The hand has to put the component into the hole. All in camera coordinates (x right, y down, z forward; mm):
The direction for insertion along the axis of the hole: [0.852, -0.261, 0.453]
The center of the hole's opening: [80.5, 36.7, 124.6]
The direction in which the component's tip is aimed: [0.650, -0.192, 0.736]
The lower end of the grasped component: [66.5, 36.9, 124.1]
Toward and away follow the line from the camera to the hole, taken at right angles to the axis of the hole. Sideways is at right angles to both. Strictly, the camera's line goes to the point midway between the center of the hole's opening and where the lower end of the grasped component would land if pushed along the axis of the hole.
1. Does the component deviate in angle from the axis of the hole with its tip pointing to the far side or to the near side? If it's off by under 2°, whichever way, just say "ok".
far side
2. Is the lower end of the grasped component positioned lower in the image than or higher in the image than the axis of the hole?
higher
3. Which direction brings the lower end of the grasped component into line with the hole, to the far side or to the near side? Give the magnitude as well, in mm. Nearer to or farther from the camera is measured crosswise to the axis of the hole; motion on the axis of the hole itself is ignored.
near side, 2.5 mm
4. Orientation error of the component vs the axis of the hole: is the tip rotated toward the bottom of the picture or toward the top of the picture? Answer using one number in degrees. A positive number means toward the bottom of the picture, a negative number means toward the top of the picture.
-10.9
